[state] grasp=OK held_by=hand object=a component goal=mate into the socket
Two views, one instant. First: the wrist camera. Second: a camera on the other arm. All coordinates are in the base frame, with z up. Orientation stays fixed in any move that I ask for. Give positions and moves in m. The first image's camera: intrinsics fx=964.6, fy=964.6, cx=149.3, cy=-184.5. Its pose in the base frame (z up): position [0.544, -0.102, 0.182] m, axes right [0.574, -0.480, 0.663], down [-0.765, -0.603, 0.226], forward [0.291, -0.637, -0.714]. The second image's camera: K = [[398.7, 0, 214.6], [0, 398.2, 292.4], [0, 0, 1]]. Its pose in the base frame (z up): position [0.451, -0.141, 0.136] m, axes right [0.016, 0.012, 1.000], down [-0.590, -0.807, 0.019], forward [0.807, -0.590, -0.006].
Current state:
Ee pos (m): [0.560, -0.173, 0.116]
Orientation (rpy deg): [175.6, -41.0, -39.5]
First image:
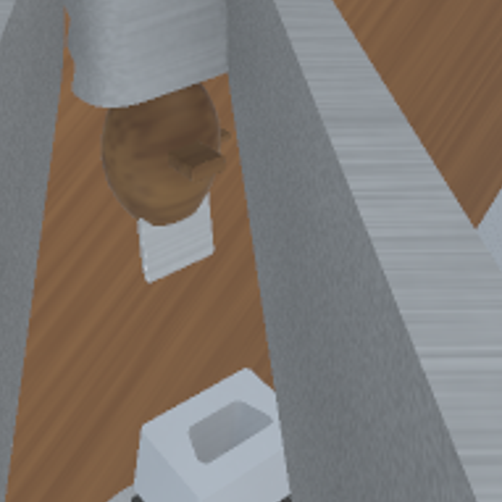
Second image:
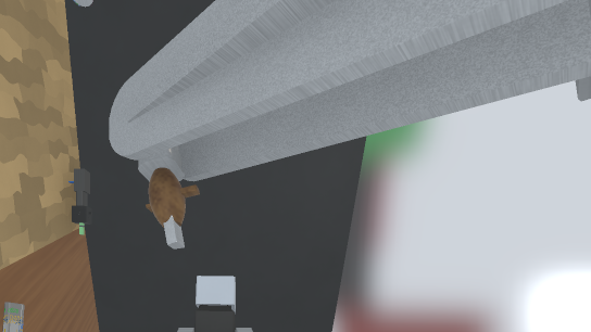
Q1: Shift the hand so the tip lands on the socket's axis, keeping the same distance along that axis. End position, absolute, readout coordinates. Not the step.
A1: [0.559, -0.172, 0.127]
